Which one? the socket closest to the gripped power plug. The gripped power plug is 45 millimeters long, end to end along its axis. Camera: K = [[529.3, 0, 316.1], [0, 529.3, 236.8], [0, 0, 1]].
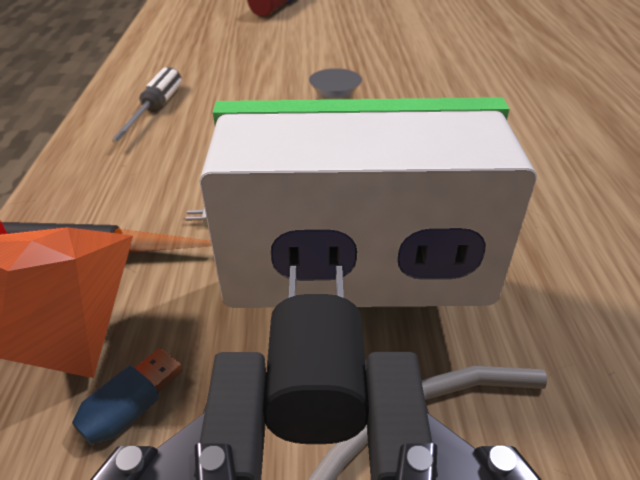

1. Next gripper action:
Move the gripped power plug 0.7 mm left and 10.9 mm to the far side. Then guide it straight in.
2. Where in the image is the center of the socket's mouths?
(313, 256)
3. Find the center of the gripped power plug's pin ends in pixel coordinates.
(316, 273)
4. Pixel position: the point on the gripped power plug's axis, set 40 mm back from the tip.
(316, 399)
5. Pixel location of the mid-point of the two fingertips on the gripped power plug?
(316, 373)
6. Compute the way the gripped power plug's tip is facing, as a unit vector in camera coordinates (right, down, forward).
[0.00, -0.65, 0.76]
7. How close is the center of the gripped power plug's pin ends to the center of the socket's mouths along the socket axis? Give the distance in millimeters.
18.7 mm
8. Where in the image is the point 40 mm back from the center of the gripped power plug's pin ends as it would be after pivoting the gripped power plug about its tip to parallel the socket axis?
(316, 399)
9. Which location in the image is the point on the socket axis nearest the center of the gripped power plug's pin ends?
(313, 299)
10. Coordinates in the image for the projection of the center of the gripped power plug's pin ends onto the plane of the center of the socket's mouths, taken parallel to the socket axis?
(316, 230)
